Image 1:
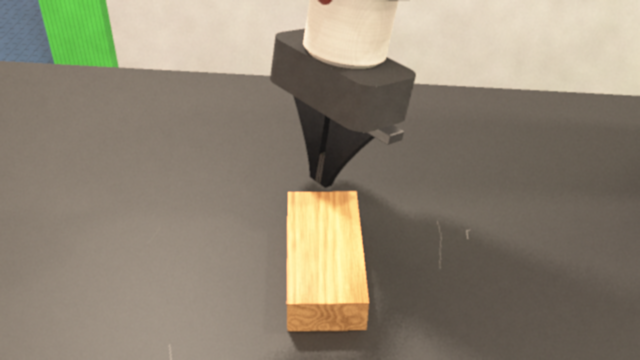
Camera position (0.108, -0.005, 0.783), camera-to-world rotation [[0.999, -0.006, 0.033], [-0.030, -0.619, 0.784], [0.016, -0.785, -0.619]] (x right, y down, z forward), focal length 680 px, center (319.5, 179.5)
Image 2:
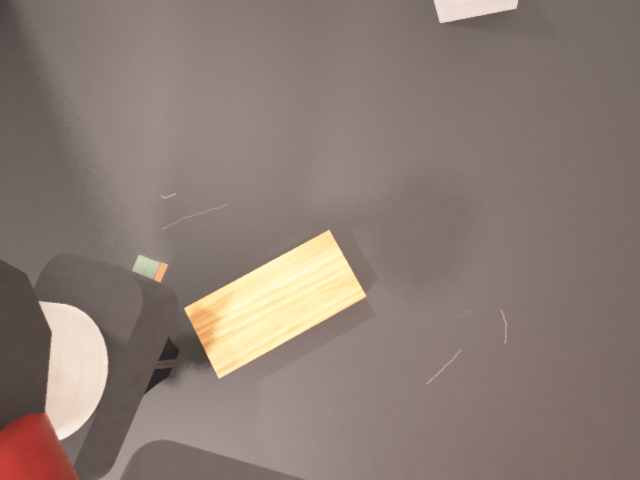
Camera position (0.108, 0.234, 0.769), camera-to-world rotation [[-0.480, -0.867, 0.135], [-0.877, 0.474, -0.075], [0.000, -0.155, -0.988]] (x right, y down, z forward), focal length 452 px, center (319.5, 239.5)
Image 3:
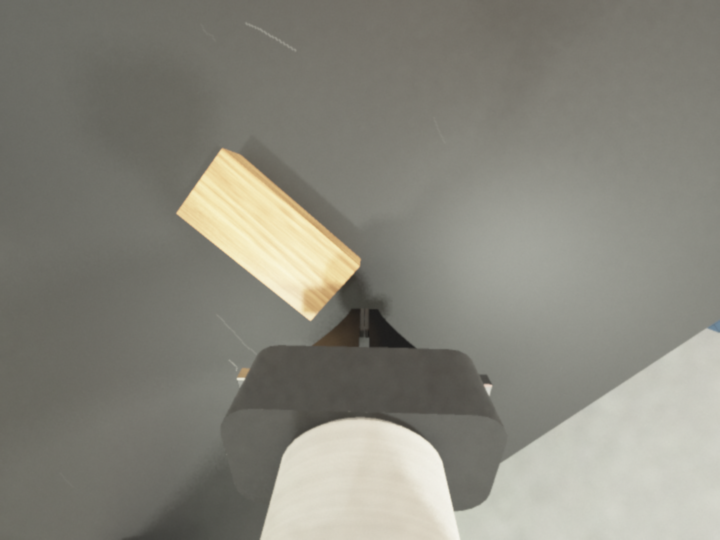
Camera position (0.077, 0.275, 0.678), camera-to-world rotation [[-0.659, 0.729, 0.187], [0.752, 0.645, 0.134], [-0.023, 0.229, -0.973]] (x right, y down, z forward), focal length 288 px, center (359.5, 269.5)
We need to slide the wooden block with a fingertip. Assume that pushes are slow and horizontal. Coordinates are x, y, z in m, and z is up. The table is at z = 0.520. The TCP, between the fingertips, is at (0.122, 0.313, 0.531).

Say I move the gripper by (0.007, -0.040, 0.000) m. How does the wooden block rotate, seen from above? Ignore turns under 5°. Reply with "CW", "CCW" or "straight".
CW

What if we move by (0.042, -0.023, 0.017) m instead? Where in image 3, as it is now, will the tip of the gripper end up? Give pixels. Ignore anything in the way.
(276, 354)
